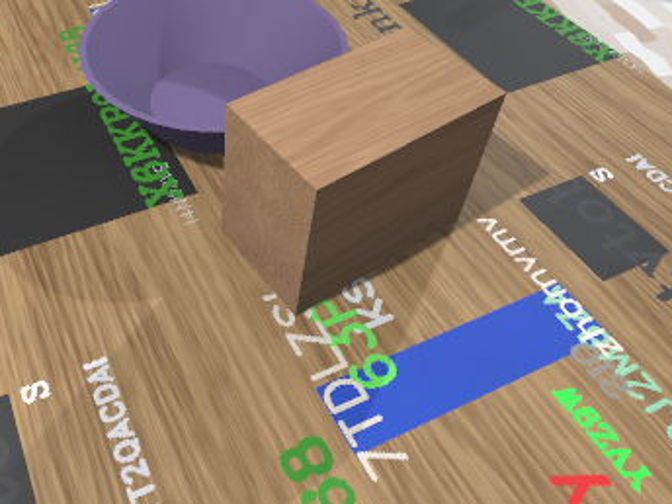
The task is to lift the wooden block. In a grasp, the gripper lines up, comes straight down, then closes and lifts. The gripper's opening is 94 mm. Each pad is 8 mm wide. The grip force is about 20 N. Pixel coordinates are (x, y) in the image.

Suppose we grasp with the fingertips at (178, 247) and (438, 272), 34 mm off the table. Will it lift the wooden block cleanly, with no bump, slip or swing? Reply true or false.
false
